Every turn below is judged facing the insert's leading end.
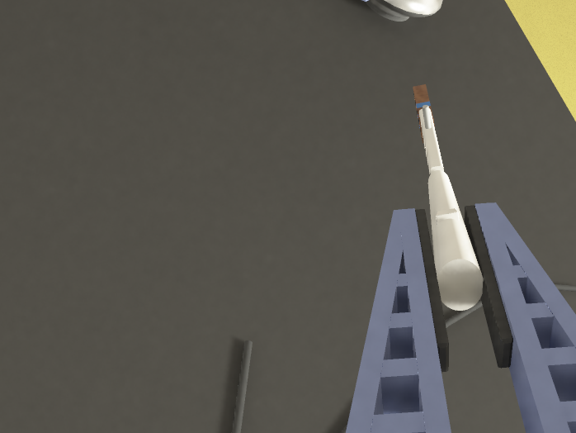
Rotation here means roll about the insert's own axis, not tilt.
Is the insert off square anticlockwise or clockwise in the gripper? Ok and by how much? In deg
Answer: Clockwise, 7 deg
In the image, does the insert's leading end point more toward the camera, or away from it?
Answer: Away
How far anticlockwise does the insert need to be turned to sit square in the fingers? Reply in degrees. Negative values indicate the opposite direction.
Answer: +7
